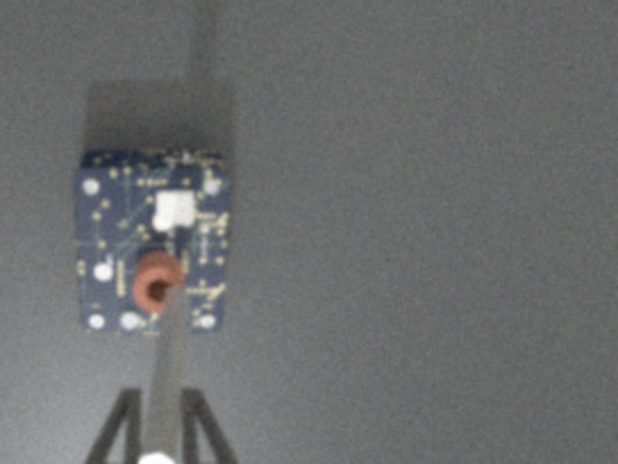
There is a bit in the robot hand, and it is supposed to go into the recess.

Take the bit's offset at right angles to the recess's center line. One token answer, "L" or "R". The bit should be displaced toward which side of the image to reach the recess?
L
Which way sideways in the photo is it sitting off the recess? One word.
right
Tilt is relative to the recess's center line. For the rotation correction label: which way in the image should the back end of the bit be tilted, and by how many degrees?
Right, 5°
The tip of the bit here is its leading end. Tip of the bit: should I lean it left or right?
Left.
